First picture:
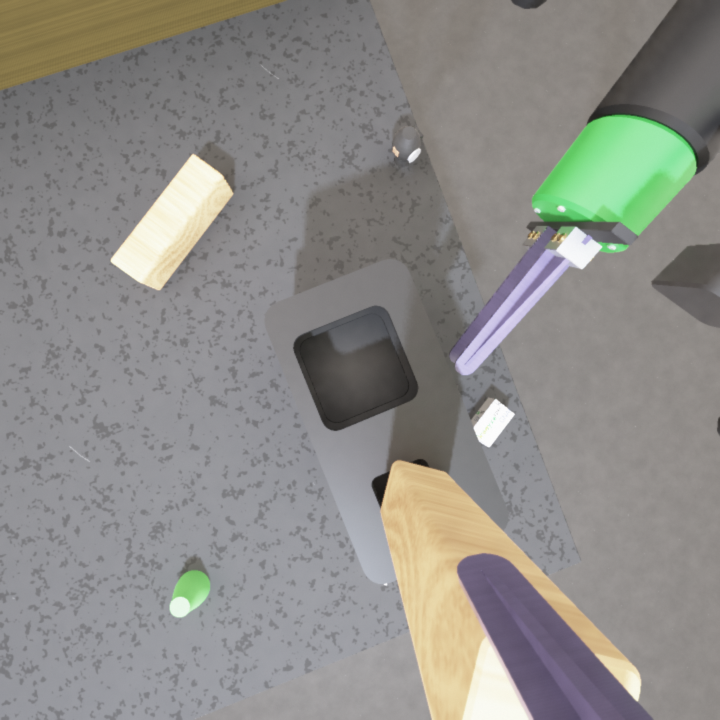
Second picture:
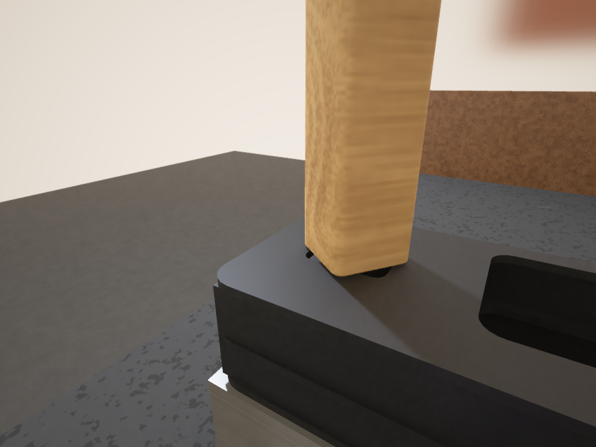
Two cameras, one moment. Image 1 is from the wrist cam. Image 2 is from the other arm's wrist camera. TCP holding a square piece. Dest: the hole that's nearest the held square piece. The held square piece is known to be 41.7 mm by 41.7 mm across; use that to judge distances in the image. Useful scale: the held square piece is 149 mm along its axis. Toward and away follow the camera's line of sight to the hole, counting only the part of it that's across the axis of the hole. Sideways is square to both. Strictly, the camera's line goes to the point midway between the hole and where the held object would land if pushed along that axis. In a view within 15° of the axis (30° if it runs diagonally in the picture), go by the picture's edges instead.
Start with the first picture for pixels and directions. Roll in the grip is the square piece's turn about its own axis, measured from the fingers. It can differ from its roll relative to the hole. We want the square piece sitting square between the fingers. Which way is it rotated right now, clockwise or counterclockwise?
Right now it's rotated clockwise, by 24.9°.
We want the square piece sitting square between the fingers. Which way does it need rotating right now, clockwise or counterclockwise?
It needs rotating counterclockwise, by 24.9°.
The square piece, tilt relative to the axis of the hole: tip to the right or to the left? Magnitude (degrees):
0.0°
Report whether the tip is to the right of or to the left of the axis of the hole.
right
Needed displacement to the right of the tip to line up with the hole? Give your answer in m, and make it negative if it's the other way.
-0.004
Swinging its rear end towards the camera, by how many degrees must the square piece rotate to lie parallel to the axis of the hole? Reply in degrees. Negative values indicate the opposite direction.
0.0
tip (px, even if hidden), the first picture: (414, 494)
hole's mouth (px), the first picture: (408, 496)
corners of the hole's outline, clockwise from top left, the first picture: (368, 479), (424, 456), (448, 512), (392, 537)
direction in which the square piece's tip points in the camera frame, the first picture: [-0.03, 0.03, 1.00]
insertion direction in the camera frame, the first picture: [-0.03, 0.03, 1.00]
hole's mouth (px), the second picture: (357, 250)
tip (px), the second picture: (353, 252)
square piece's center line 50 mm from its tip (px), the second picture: (359, 157)
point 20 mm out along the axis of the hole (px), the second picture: (359, 215)
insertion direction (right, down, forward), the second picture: [0.00, 0.93, 0.38]
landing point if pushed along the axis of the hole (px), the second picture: (353, 254)
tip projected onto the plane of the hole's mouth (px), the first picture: (414, 494)
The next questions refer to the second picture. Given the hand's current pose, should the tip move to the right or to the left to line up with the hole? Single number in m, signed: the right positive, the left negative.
0.002
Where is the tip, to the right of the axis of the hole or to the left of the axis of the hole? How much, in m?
left, 0.002 m
